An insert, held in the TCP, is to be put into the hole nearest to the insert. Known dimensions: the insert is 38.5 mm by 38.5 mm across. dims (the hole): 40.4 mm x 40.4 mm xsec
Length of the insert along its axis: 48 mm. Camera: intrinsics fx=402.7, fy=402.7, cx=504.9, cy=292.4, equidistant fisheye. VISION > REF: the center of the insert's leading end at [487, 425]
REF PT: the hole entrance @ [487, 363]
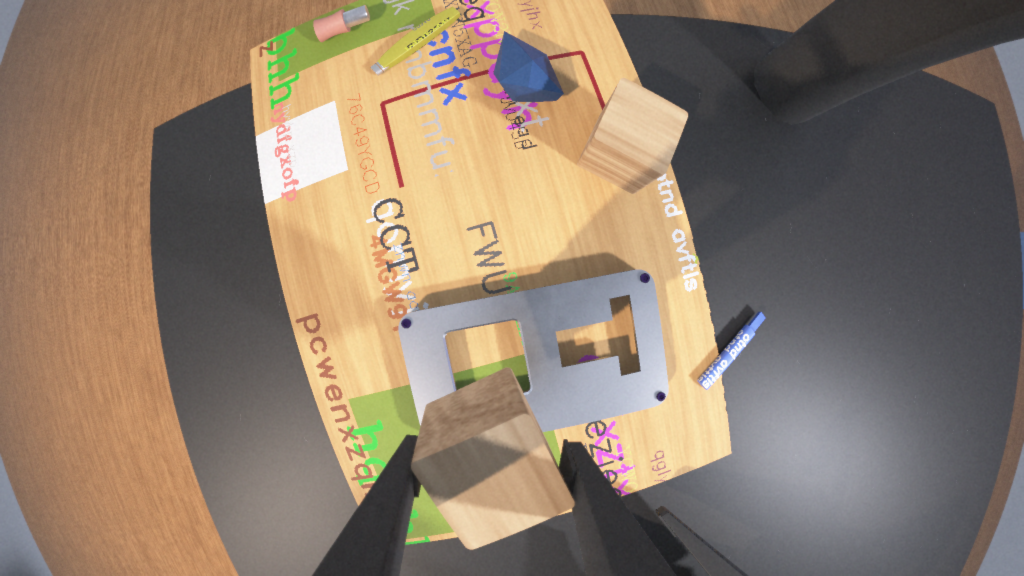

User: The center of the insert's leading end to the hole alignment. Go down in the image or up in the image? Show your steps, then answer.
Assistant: Leading end at [487, 425], hole at [487, 363]
Gap along the axis ≈ 55.2 mm
Pushed straight in, it lands at [491, 389]
Its miss has a component of 25.8 px down in the image
Scale that way ≈ 1.79 px/mm
Offset = 25.8 / 1.79 = 14.4 mm
=> Up
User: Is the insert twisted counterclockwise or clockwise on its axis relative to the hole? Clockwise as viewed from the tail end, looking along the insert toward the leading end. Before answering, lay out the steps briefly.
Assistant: Across its leading end, its midline runs from [445, 443] to [529, 405]
Matched to the hole, that would run from [441, 433] to [532, 415]
So it's rolled about 15° counterclockwise
=> Counterclockwise
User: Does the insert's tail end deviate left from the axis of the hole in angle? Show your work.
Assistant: Leading end at [487, 425]
30 mm back along its center line: [491, 460]
If it were straight, that would be at [483, 456]
The difference has a component of 8.8 px right
At about 2.94 px/mm, that's 8.8 / 2.94 = 3.0 mm
Its tail end leans asin(3.0 / 30) = 6° that way, so its leading end points left
=> No
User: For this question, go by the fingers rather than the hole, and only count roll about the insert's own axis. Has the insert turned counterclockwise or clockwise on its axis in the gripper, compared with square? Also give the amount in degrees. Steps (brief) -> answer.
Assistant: Across its leading end, its midline runs from [445, 443] to [529, 405]
Square in the fingers, that would run from [440, 423] to [533, 425]
So it's rolled about 29° counterclockwise
=> Counterclockwise, 29°
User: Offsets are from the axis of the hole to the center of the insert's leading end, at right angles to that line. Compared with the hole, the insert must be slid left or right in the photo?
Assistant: Left
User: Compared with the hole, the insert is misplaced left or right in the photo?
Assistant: Right
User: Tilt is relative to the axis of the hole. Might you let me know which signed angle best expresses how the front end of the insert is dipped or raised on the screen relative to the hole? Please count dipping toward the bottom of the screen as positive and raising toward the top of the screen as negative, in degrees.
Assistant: -3°
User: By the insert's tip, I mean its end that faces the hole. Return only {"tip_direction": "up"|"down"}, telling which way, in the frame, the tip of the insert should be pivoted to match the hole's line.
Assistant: {"tip_direction": "down"}
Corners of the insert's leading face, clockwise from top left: [423, 405], [509, 365], [547, 442], [466, 478]
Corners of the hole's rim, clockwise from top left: [443, 333], [518, 319], [531, 391], [458, 404]
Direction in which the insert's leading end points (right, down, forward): [-0.10, -0.10, 0.99]
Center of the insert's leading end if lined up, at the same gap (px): [481, 392]
